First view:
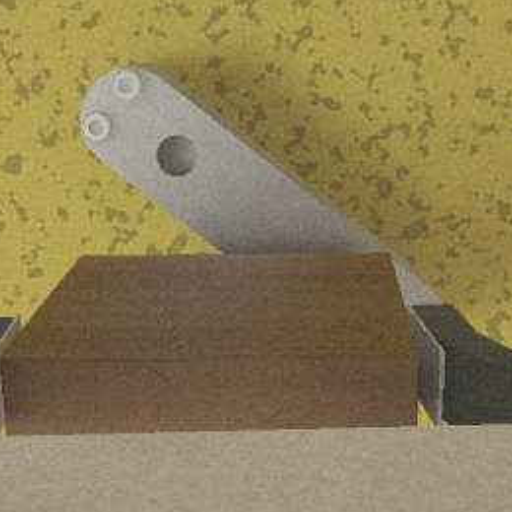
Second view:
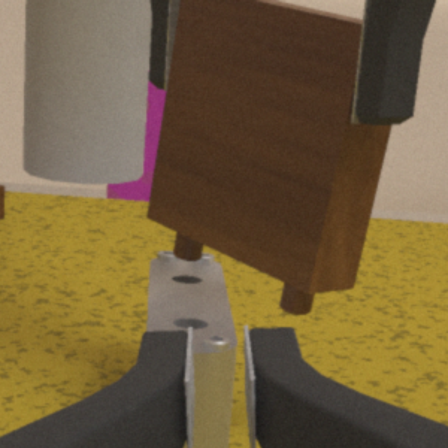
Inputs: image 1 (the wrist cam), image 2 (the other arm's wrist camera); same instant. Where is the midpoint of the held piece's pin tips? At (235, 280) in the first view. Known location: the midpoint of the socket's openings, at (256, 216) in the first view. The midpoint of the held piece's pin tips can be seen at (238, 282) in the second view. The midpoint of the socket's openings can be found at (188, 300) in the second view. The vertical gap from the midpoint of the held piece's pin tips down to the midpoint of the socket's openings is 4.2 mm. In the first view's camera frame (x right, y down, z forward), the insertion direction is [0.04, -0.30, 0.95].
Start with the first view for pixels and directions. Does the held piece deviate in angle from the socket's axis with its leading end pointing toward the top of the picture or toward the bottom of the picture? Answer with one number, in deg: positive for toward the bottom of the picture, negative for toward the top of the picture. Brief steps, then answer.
Leading end at (235, 280)
50 mm back along its center line: (215, 364)
If it were straight, that would be at (245, 350)
The difference has a component of 14.9 px toward the bottom of the picture
At about 5.78 px/mm, that's 14.9 / 5.78 = 2.6 mm
Its rear end leans asin(2.6 / 50) = 3° that way, so its leading end points toward the top of the picture
Final answer: -3

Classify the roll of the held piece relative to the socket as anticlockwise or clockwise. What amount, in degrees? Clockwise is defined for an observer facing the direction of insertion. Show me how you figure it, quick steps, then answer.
Across its leading end, its midline runs from (120, 281) to (355, 279)
Matched to the socket, that would run from (142, 208) to (327, 350)
So it's rolled about 39° anticlockwise
Final answer: Anticlockwise, 39 degrees

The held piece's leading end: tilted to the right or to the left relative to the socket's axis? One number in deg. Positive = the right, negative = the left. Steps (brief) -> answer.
Leading end at (235, 280)
50 mm back along its center line: (215, 364)
If it were straight, that would be at (245, 350)
The difference has a component of 29.7 px to the left
At about 6.08 px/mm, that's 29.7 / 6.08 = 4.9 mm
Its rear end leans asin(4.9 / 50) = 6° that way, so its leading end points to the right
Final answer: 6

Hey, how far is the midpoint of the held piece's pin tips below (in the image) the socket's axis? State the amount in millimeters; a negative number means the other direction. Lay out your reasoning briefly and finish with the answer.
Leading end at (235, 280), socket at (256, 216)
Gap along the axis ≈ 4.2 mm
Pushed straight in, it lands at (235, 275)
Its miss has a component of 59.3 px toward the bottom of the picture
Scale that way ≈ 4.64 px/mm
Offset = 59.3 / 4.64 = 12.8 mm
Final answer: 12.8

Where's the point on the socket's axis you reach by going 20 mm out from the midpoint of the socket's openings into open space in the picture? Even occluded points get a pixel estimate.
(261, 234)

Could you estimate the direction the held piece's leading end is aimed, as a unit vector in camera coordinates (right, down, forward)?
[0.14, -0.35, 0.93]

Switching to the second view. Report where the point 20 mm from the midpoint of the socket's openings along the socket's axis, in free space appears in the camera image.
(194, 223)

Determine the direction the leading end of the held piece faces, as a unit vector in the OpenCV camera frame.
[-0.16, 0.91, 0.37]

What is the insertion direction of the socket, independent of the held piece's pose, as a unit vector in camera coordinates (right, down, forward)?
[-0.06, 0.94, 0.33]

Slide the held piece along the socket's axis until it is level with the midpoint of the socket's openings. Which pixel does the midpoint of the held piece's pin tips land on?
(236, 298)

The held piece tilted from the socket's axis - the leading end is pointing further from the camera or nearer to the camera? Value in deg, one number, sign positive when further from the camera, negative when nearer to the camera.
2
